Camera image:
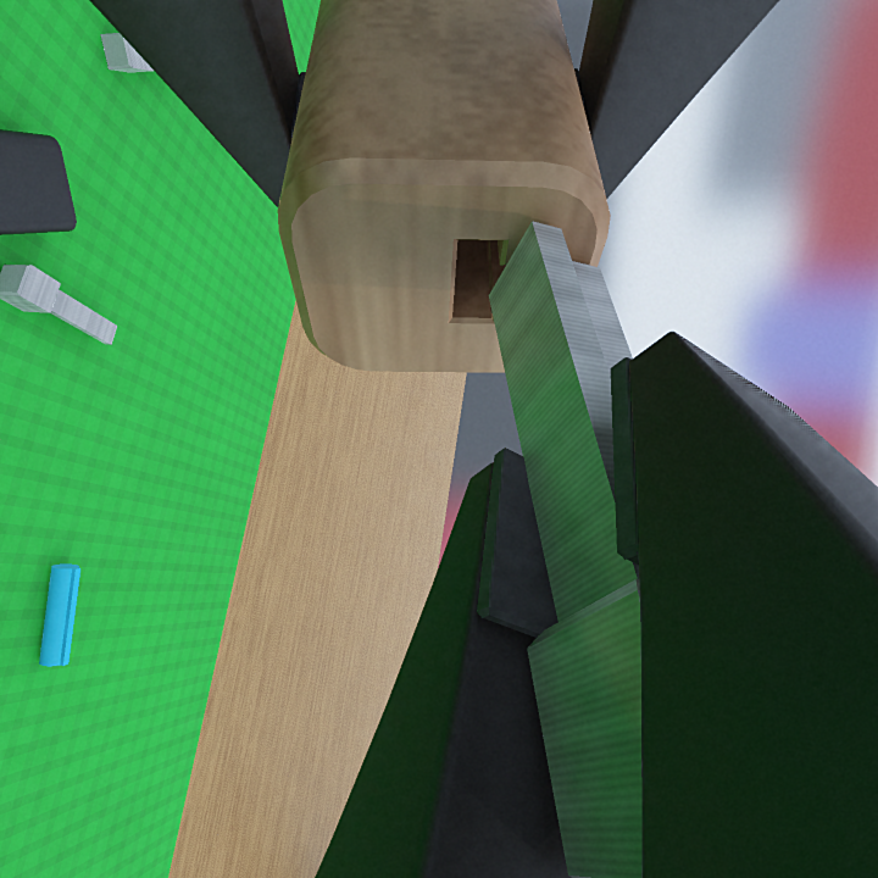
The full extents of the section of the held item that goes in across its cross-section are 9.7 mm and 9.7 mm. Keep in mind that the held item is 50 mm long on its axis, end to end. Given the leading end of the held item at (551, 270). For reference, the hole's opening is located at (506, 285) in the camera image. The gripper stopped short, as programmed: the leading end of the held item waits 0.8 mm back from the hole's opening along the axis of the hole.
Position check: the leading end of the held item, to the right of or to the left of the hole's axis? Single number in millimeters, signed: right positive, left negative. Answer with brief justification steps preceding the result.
Leading end at (551, 270), hole at (506, 285)
Gap along the axis ≈ 0.8 mm
Pushed straight in, it lands at (550, 264)
Its miss has a component of 45.8 px right
Scale that way ≈ 9.71 px/mm
Offset = 45.8 / 9.71 = 4.7 mm
Final answer: 4.7
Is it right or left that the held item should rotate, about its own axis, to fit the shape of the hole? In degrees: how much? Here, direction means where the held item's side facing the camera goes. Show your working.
Across its leading end, its midline runs from (508, 260) to (591, 279)
Matched to the hole, that would run from (504, 273) to (597, 268)
So it's rolled about 19° right
Final answer: 19° left
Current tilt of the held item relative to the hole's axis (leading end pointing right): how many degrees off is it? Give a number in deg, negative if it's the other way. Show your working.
Leading end at (551, 270)
20 mm back along its center line: (600, 435)
If it were straight, that would be at (577, 437)
The difference has a component of 23.7 px right
At about 12.22 px/mm, that's 23.7 / 12.22 = 1.9 mm
Its tail end leans asin(1.9 / 20) = 5° that way, so its leading end points left
Final answer: -5
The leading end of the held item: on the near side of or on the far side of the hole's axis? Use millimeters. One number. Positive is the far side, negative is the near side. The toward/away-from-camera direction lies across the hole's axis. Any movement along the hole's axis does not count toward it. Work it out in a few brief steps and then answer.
Leading end at (551, 270), hole at (506, 285)
Gap along the axis ≈ 0.8 mm
Pushed straight in, it lands at (550, 264)
Its miss has a component of 12.6 px to the near side
Scale that way ≈ 7.11 px/mm
Offset = 12.6 / 7.11 = 1.8 mm
Final answer: -1.8
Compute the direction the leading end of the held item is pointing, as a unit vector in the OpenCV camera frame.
[-0.11, -0.85, 0.52]
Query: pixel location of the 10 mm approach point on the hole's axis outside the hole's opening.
(513, 358)
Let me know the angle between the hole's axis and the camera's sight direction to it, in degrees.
44
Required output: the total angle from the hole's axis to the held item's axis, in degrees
6
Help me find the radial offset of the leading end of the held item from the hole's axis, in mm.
5.0
